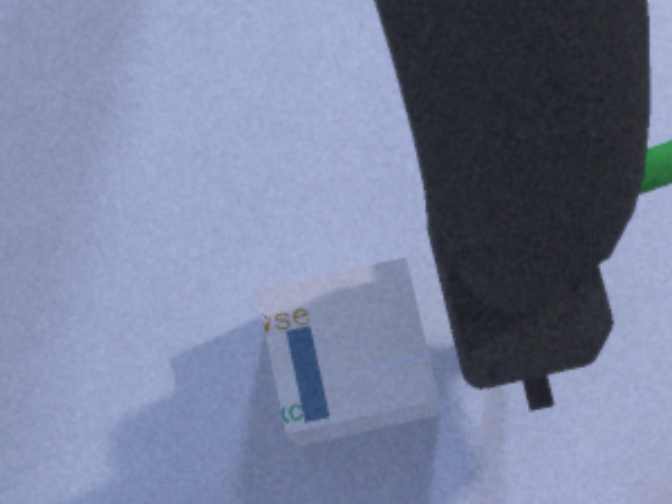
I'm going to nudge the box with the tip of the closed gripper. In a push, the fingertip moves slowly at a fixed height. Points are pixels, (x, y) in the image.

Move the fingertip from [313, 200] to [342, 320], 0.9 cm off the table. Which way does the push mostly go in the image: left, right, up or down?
down

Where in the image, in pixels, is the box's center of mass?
[350, 353]

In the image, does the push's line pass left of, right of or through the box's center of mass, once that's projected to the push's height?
Through it

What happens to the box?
It slides along with almost no turn.
